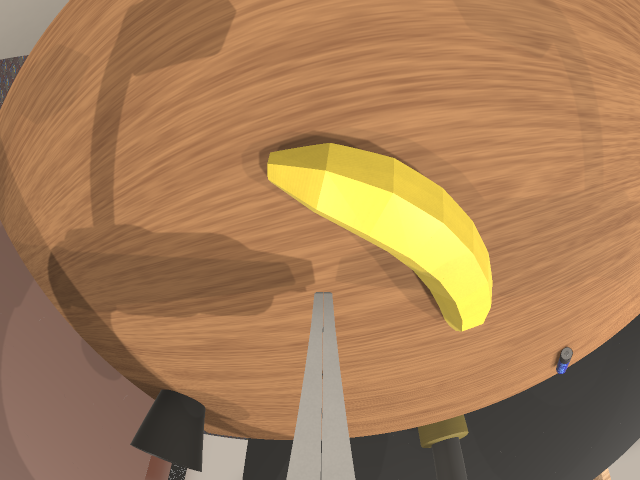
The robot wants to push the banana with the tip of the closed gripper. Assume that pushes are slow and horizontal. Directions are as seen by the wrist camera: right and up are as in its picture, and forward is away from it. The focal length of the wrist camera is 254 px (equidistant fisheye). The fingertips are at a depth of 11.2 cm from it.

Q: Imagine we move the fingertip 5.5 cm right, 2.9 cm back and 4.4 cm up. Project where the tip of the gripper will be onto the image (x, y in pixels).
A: (470, 192)

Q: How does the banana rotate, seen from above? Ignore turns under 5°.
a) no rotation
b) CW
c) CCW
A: b
